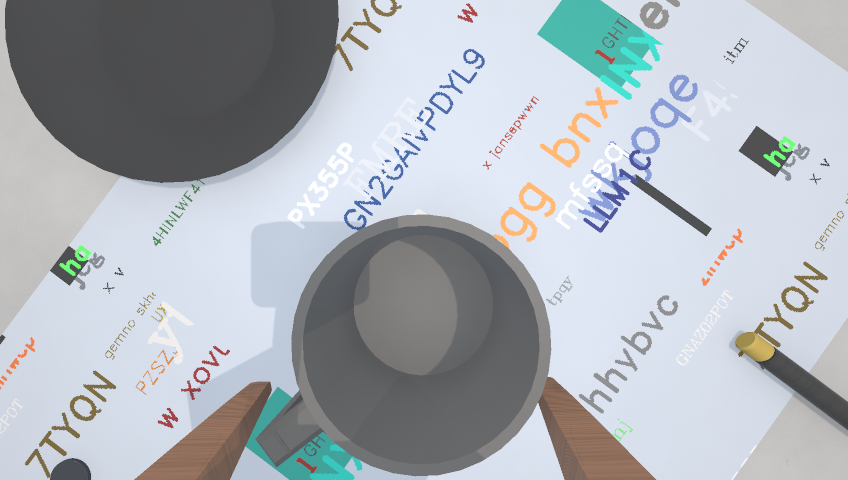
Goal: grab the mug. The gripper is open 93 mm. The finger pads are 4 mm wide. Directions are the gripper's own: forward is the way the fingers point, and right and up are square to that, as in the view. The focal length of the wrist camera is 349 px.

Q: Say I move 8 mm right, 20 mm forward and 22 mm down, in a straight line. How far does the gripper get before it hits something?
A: About 9 mm

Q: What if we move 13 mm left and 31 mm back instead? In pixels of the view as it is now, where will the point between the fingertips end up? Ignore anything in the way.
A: [345, 464]

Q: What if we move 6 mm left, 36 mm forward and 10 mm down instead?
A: [394, 346]
